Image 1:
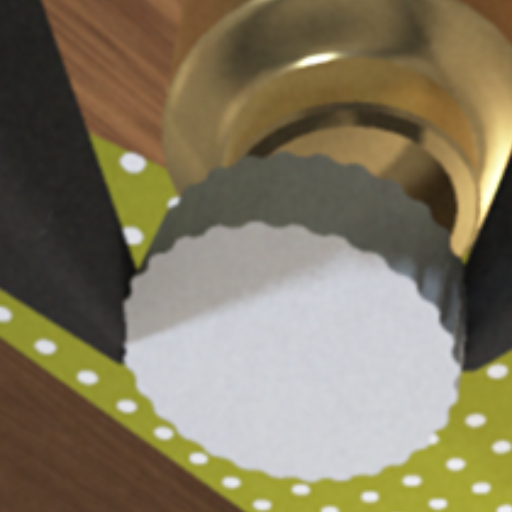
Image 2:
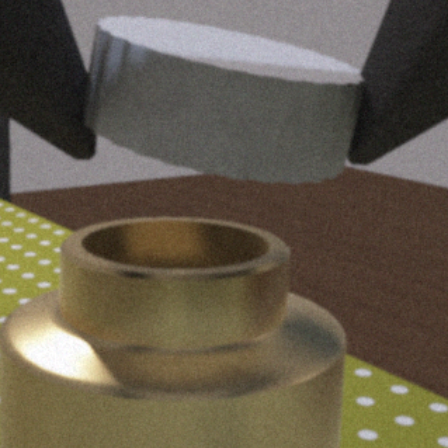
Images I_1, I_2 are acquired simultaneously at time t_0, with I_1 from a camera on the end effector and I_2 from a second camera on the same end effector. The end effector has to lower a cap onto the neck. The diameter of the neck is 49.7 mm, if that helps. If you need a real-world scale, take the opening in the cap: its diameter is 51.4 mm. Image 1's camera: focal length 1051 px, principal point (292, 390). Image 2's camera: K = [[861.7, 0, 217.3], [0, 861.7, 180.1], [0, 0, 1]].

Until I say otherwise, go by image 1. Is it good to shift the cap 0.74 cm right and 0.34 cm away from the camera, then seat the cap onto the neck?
Not yet. Tilt the cap's back end 10° right and 6° away from the camera, pivoting on its leading end. Then make that move, and push it straight on.
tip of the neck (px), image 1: (349, 215)
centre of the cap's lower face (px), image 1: (307, 291)
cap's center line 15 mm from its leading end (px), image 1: (290, 349)
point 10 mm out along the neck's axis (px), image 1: (350, 252)
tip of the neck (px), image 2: (176, 242)
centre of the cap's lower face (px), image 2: (213, 137)
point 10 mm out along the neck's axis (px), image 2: (177, 197)
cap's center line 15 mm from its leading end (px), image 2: (228, 67)
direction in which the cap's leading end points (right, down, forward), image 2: [-0.20, 0.94, 0.28]
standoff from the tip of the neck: 2.37 cm
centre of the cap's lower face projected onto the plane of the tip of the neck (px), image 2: (210, 247)
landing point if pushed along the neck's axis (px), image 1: (310, 201)
